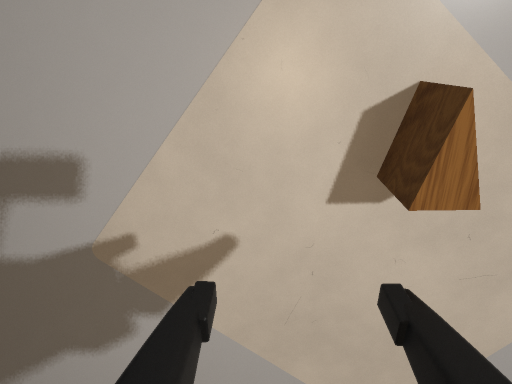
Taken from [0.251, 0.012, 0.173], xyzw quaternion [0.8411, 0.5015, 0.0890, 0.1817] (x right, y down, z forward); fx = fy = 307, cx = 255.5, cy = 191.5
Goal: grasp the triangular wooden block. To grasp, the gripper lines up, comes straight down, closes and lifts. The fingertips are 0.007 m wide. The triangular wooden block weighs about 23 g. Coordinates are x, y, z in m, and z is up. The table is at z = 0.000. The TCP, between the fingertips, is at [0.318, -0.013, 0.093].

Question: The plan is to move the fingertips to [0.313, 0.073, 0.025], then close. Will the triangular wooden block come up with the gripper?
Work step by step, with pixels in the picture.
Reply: Open fingertips: [387, 118] and [503, 117]
Their height above the table: 0.025 m
Way in: clear.
The fingers overlap it by 0.019 m from their tips.
Width at the pads: 0.010 m
Once gripped, the pads press on it about 15° from head-on.
Weight: about 23 g
Center of mass: [428, 158], 0.021 m horizontally from the middle of where it's gripped
The pads can hold that.
Answer: Yes.

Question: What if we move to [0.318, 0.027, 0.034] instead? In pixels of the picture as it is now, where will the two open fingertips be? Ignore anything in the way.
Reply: [305, 177] and [418, 177]

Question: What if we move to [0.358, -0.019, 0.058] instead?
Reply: [258, 303] and [369, 305]

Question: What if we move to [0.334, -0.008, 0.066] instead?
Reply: [254, 269] and [380, 271]

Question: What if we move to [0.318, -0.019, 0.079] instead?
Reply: [208, 271] and [349, 272]
